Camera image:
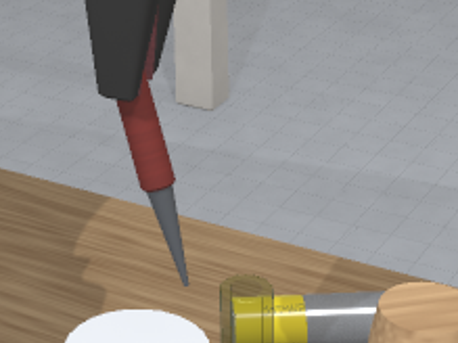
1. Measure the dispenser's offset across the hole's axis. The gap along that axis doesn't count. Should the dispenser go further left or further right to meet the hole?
right
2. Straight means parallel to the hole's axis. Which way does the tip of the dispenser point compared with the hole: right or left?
Right
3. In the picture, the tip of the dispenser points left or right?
right
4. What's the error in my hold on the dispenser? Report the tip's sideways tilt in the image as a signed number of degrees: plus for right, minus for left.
14°
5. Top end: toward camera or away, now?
away
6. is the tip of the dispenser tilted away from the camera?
no
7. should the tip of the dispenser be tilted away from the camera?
yes
